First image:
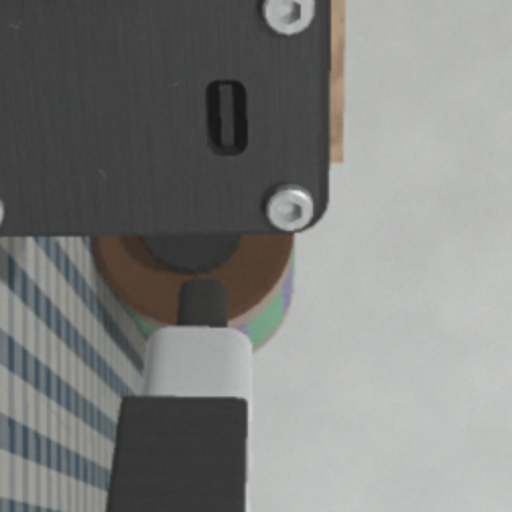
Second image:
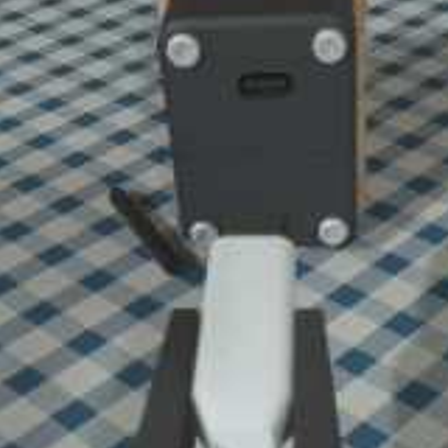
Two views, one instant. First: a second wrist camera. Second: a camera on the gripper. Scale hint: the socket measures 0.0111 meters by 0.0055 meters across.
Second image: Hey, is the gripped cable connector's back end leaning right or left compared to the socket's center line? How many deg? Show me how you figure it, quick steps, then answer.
Tip at (256, 224)
50 mm back along its center line: (241, 434)
If it were straight, that would be at (241, 434)
The difference has a component of 0.0 px right
At about 7.64 px/mm, that's 0.0 / 7.64 = 0.0 mm
Its back end leans asin(0.0 / 50) = 0° that way
Final answer: 0 deg
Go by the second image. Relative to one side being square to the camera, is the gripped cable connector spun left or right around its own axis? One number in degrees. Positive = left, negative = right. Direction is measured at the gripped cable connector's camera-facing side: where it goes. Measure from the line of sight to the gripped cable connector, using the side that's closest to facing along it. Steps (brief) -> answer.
Across its tip, its midline runs from (223, 224) to (288, 224)
Square to the camera, that would run from (223, 222) to (288, 227)
So it's rolled about 5° left
Final answer: 5
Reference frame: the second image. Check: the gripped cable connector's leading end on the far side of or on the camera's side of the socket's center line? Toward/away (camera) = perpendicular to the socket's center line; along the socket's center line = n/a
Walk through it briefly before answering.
The second image: tip at (256, 224), socket at (264, 85)
The first image: tip at (203, 318), socket at (226, 118)
Let g be the gap along the axis, d the offset away from the second image's camera, and s the offset to the right in the second image
s ≈ 0.1 mm
In the second image it looks 22.5 mm out along the axis: 0.44 g + 0.9 d = 22.5
In the first image it looks -1.4 mm across the axis (right is positive): -1.0 d - 0.04 s = -1.4
Solving: g = 48.3 mm, d = 1.4 mm
Final answer: Far side
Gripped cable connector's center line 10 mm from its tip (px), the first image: (200, 371)
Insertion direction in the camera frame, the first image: [0.00, -0.65, 0.76]
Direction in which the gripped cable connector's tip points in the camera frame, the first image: [0.00, -0.65, 0.76]
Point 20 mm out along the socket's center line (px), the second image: (261, 134)
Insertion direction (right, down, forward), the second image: [0.00, -0.65, 0.76]
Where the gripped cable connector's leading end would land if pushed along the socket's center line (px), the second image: (265, 92)
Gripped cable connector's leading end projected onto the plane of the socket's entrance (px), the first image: (216, 117)
